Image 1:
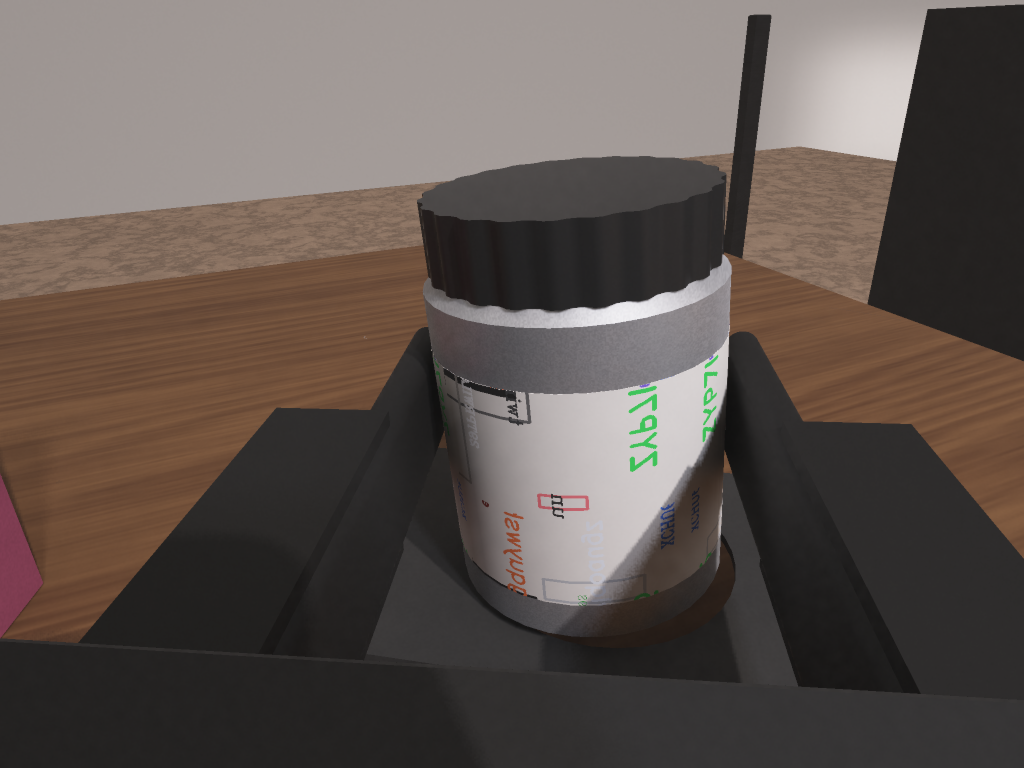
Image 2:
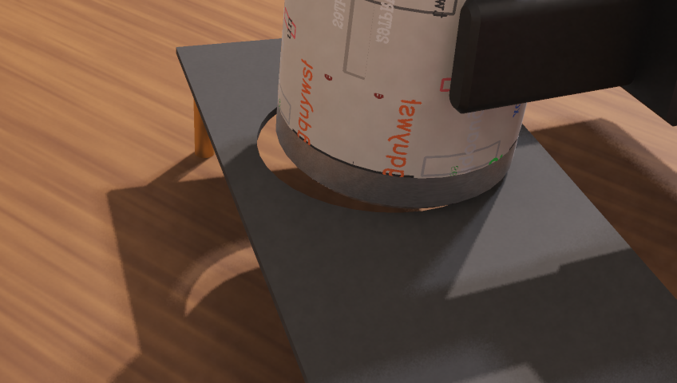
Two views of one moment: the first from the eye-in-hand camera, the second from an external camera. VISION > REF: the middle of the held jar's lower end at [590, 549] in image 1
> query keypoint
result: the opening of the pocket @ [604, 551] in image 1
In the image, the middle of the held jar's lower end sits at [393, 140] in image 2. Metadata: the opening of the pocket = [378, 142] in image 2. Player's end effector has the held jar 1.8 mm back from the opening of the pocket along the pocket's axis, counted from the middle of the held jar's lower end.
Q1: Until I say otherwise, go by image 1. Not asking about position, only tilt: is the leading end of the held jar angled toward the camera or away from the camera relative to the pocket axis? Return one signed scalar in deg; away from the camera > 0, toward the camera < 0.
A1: 1

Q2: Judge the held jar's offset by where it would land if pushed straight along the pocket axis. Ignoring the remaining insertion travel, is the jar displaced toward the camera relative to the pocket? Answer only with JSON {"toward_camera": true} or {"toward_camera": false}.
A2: {"toward_camera": true}

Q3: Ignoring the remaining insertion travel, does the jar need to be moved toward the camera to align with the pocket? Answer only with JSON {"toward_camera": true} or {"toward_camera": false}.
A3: {"toward_camera": false}

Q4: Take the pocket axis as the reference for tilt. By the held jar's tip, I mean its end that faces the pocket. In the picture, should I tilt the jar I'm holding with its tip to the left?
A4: Yes

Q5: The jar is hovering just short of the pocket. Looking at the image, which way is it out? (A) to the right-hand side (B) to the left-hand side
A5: B

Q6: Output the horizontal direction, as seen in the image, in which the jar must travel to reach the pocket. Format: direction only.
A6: right
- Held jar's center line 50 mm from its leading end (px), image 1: [576, 313]
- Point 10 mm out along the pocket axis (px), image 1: [605, 510]
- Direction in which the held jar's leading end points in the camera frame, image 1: [0.10, 0.89, 0.44]
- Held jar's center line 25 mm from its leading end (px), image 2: [410, 34]
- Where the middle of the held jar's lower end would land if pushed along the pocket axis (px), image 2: [392, 147]
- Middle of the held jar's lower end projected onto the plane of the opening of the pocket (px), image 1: [590, 557]

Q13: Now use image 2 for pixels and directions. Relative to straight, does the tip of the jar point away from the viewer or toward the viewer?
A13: away

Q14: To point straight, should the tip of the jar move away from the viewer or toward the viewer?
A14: toward
